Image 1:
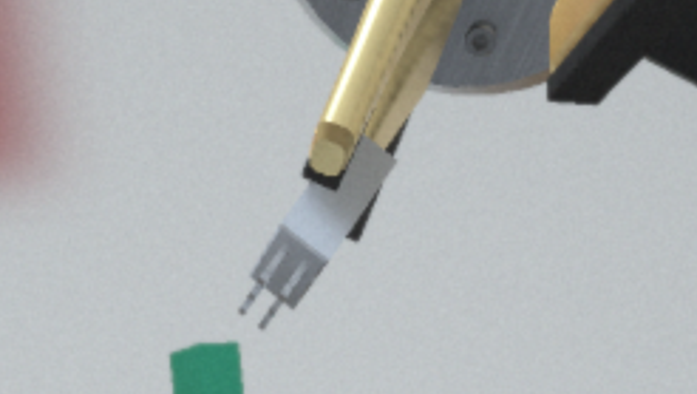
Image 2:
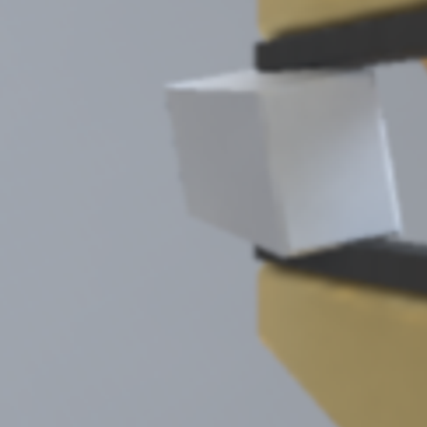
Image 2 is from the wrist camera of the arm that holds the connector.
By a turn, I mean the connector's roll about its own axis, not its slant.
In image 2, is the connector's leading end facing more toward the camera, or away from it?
away
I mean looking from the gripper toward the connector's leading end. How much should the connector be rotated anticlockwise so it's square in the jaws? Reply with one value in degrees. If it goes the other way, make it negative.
-11.2
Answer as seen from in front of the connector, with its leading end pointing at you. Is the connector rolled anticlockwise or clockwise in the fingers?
clockwise
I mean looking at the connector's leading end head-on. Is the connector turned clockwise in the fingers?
yes
